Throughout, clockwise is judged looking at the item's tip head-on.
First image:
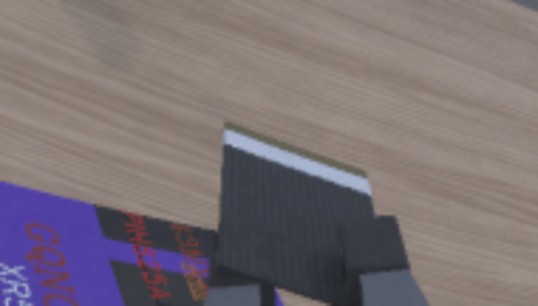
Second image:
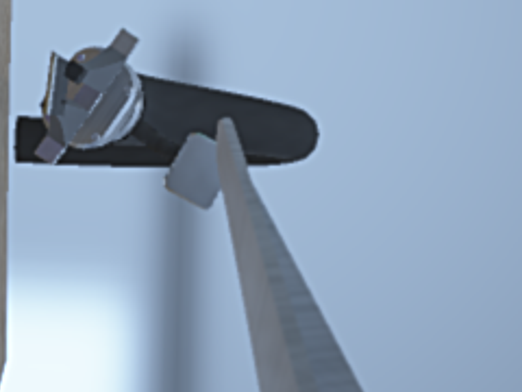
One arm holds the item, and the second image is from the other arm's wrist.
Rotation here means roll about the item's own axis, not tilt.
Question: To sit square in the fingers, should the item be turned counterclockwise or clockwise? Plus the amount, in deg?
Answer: clockwise, 28 deg
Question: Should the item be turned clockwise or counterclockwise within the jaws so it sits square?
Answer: clockwise
